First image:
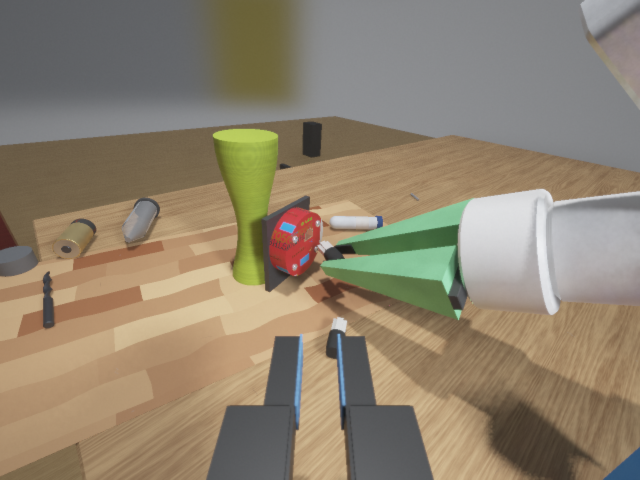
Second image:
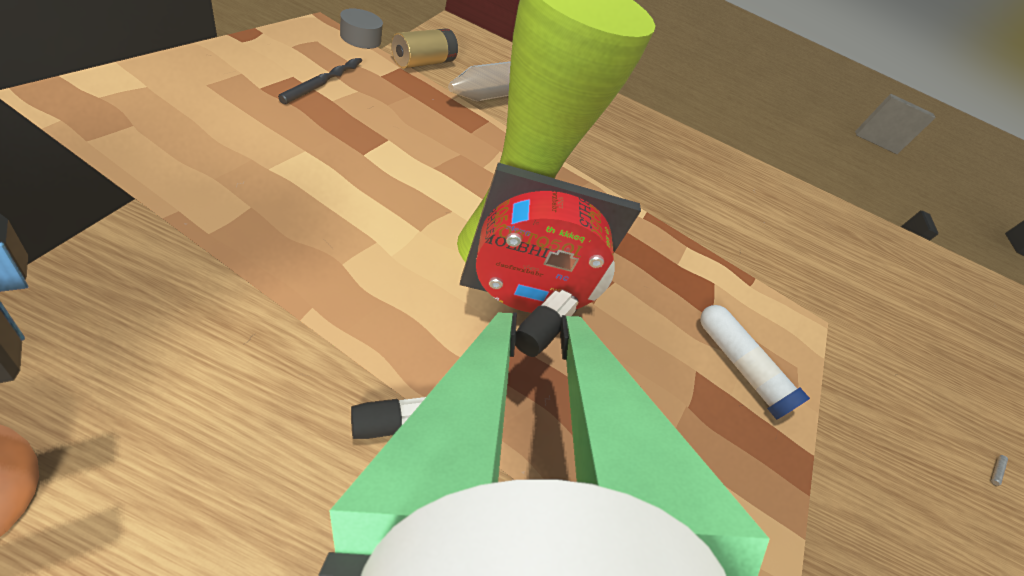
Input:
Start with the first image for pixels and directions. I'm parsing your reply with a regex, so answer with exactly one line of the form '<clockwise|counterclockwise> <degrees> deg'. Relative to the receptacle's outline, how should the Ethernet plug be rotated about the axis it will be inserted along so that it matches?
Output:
clockwise 15.8 deg
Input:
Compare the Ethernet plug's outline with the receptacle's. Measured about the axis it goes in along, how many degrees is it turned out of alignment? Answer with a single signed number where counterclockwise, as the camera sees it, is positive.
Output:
+15.8 degrees
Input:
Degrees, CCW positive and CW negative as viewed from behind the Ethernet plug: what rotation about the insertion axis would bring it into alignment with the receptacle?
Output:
-15.8°
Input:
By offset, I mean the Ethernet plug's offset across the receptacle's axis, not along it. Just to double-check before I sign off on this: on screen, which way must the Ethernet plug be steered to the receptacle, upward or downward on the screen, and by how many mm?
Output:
Upward, 5.5 mm
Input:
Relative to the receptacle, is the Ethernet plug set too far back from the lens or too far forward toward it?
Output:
Too far back from the lens, 11.5 mm.
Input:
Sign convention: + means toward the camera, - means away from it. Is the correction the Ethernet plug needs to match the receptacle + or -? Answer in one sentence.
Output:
The correction is +.
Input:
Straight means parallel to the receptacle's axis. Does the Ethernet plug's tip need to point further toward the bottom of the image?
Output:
Yes
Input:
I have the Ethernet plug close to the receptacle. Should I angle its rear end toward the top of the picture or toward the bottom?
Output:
Top
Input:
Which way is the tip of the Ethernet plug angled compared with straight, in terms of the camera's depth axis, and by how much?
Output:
Away from the camera, 27.0°
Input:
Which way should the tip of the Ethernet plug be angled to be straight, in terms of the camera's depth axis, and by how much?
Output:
Toward the camera, 27.0°
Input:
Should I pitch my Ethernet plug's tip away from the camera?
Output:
No.
